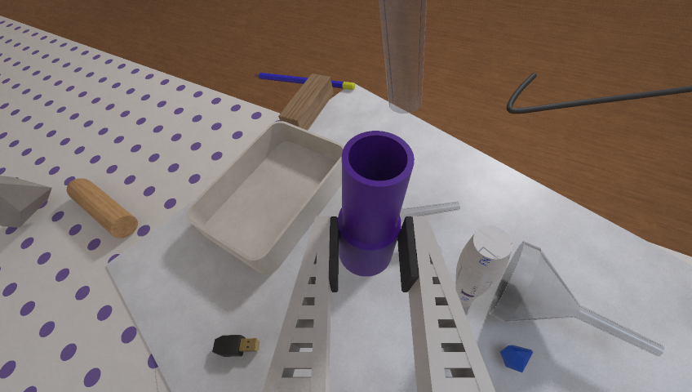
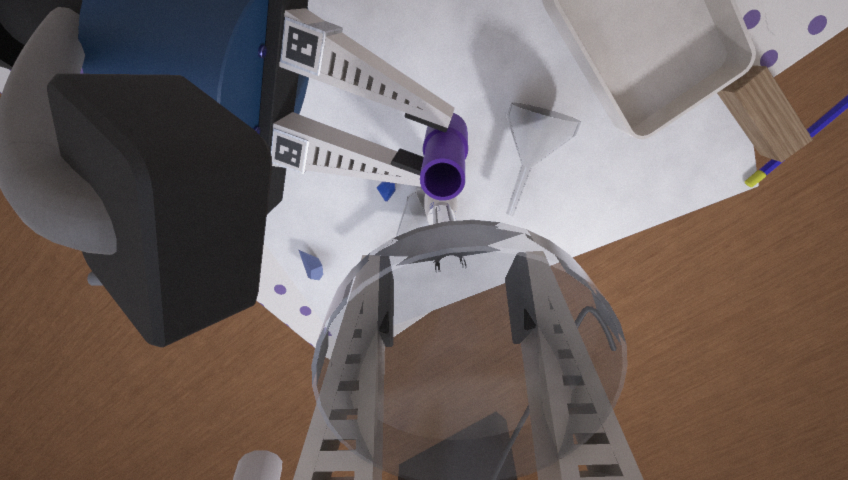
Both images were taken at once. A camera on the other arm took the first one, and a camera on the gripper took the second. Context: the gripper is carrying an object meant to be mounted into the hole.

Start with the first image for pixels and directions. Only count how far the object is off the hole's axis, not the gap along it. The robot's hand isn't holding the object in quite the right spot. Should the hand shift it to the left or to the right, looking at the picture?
It should shift it to the left.

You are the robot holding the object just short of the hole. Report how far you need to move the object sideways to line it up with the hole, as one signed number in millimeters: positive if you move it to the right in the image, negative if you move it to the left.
-4.1 mm

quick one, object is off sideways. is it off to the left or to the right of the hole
to the right

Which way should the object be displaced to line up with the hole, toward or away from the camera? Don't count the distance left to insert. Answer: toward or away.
toward

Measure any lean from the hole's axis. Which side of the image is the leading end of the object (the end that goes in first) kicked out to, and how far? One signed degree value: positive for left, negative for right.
-10.1°

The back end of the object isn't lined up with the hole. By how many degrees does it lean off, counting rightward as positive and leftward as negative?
-10.1°
